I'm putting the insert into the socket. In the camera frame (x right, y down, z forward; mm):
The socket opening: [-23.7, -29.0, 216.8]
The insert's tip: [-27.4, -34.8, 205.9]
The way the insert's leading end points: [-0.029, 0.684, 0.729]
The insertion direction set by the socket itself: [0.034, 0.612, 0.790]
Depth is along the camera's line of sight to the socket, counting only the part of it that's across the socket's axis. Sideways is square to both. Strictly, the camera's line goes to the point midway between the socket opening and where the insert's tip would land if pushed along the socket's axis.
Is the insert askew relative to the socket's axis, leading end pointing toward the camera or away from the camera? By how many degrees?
toward, 4.7°
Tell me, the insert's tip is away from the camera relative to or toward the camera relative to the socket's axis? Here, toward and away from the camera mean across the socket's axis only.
toward
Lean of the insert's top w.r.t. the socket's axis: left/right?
right
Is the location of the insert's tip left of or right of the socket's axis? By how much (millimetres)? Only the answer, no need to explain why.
left, 4 mm
